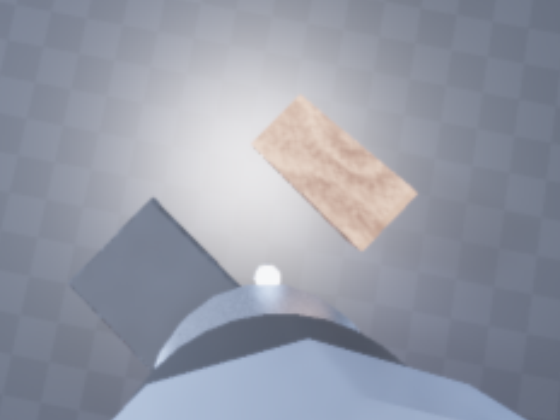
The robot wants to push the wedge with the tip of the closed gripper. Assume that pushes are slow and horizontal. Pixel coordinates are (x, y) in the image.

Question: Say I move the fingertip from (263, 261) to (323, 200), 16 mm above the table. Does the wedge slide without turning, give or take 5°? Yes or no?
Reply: Yes
